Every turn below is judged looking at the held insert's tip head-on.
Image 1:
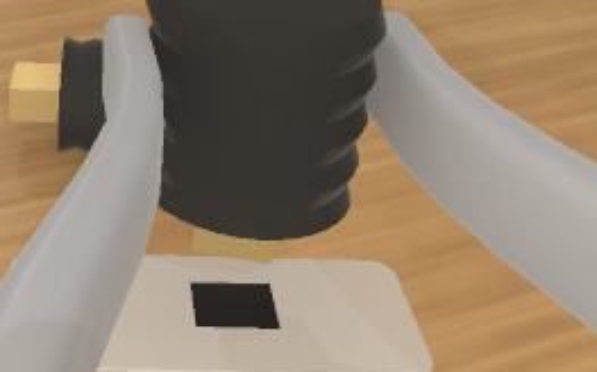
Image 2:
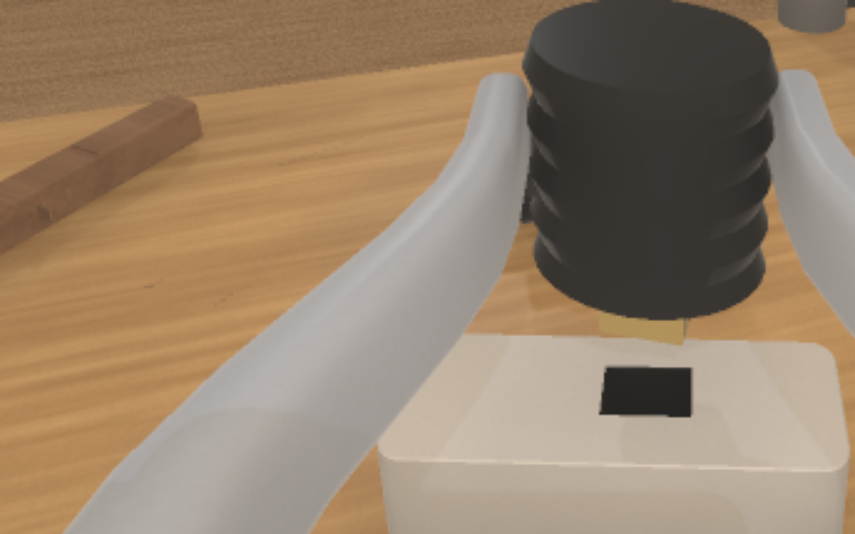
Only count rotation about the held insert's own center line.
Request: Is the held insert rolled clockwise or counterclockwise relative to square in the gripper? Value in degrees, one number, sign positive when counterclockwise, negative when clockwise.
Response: 15

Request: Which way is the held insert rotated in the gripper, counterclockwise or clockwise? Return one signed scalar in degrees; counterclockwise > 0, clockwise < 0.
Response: 15
